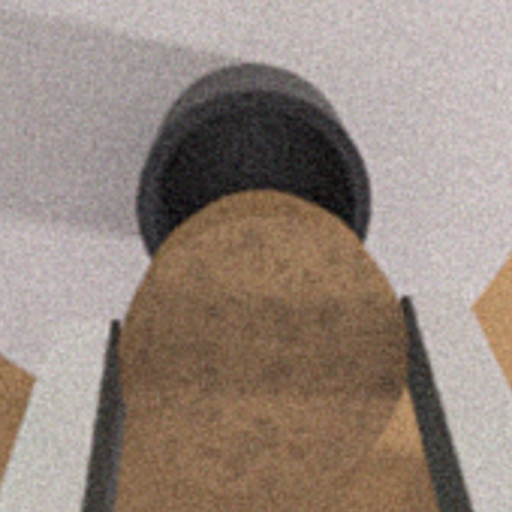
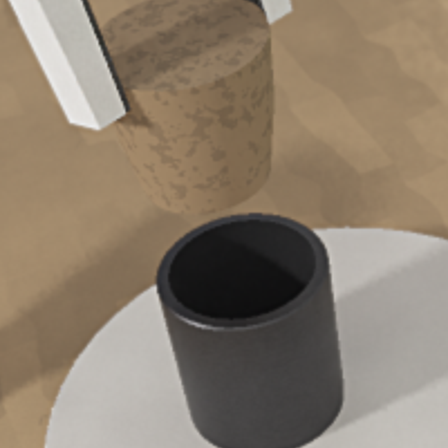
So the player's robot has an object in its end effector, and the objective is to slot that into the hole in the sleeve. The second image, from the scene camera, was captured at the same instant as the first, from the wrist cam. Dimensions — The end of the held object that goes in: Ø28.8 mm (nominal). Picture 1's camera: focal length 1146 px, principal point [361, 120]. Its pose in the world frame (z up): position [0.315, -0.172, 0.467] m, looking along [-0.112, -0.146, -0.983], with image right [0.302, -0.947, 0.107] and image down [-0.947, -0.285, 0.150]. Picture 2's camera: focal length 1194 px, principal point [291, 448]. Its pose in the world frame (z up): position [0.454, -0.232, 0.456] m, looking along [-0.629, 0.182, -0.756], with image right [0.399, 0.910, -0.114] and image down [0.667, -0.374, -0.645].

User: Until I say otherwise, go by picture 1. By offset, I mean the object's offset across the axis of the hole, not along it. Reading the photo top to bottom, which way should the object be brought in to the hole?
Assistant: Toward the top
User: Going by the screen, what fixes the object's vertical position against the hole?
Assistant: Bring it higher
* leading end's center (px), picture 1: [260, 282]
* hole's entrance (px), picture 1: [255, 206]
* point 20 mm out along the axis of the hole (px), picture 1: [257, 241]
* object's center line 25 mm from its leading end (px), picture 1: [265, 350]
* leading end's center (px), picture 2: [206, 172]
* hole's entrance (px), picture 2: [241, 267]
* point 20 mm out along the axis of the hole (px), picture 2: [225, 184]
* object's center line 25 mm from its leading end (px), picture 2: [181, 50]
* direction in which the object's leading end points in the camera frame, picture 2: [0.11, 0.64, 0.76]
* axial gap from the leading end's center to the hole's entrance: 20.1 mm
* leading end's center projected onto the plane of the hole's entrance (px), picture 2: [223, 256]
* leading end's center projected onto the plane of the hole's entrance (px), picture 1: [257, 242]
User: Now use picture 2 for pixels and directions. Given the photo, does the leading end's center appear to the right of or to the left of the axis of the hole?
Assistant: left
